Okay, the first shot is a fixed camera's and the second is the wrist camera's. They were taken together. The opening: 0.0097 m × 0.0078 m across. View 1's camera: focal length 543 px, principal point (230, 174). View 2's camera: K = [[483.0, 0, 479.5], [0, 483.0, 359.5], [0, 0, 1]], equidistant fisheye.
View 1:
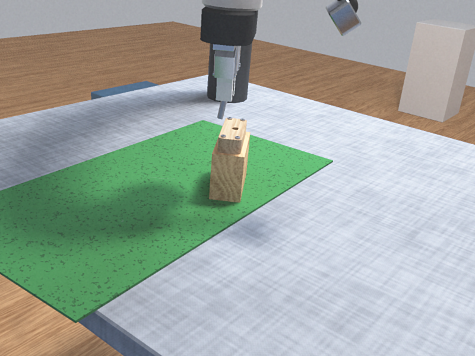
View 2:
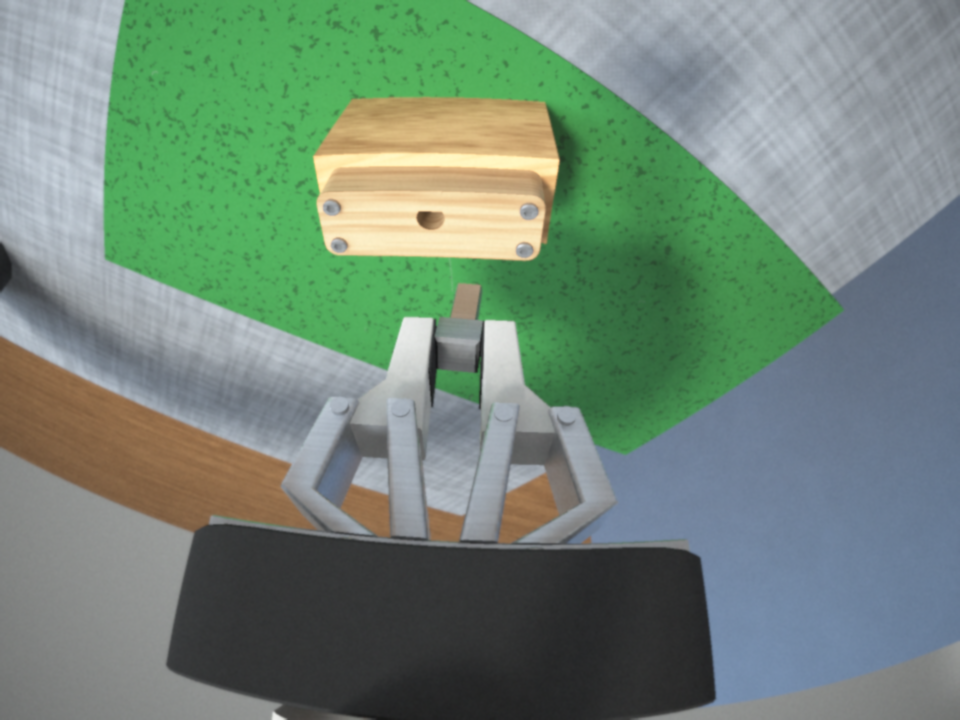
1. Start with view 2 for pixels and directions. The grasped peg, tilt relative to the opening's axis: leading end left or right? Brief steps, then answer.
Leading end at (469, 289)
30 mm back along its center line: (458, 348)
If it were straight, that would be at (465, 359)
The difference has a component of 8.7 px left
At about 3.46 px/mm, that's 8.7 / 3.46 = 2.5 mm
Its rear end leans asin(2.5 / 30) = 5° that way, so its leading end points right
=> Right
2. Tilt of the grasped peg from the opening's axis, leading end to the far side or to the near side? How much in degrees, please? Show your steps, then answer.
If it were straight, the grasped peg would be seen about 43° from end-on
It's seen about 35° from end-on
Its rear end leans 43 - 35 = 8° to the near side, so its leading end points to the far side
=> Far side, 8°
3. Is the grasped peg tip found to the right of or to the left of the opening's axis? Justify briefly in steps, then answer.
Leading end at (469, 289), opening at (430, 218)
Gap along the axis ≈ 15.4 mm
Pushed straight in, it lands at (471, 260)
Its miss has a component of 45.5 px right
Scale that way ≈ 2.9 px/mm
Offset = 45.5 / 2.9 = 15.7 mm
=> Right
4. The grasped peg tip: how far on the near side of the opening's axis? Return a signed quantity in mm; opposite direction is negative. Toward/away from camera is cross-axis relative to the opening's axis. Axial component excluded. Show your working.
View 2: leading end at (469, 289), opening at (430, 218)
View 1: leading end at (220, 118), opening at (235, 128)
Let g be the gap along the axis, d the offset away from view 2's camera, and s the offset to the right in view 2
s ≈ 15.7 mm
In view 2 it looks 21.0 mm out along the axis: 0.57 g + 0.82 d - 0.07 s = 21.0
In view 1 it looks 10.4 mm out along the axis: 0.94 g + 0.06 d - 0.32 s = 10.4
Solving: g = 15.4 mm, d = 16.3 mm
=> -16.3
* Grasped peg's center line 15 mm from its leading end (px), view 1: (223, 106)
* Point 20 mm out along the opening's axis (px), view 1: (237, 112)
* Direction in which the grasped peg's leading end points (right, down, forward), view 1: [-0.22, 0.91, 0.35]
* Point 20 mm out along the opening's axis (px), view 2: (423, 255)
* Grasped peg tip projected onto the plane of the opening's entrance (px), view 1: (219, 130)
